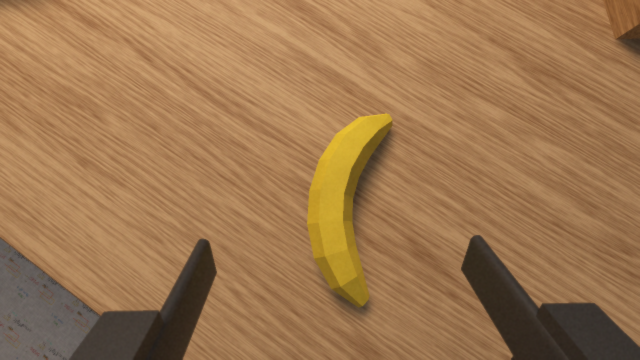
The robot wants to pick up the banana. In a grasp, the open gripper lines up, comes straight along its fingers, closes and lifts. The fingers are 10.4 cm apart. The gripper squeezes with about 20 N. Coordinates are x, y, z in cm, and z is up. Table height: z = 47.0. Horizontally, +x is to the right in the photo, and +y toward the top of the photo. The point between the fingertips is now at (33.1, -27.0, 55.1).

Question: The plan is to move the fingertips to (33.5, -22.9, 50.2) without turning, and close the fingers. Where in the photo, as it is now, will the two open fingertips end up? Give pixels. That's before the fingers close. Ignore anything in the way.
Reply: (254, 182) and (423, 180)

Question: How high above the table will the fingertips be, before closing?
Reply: 3.2 cm

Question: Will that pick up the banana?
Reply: No
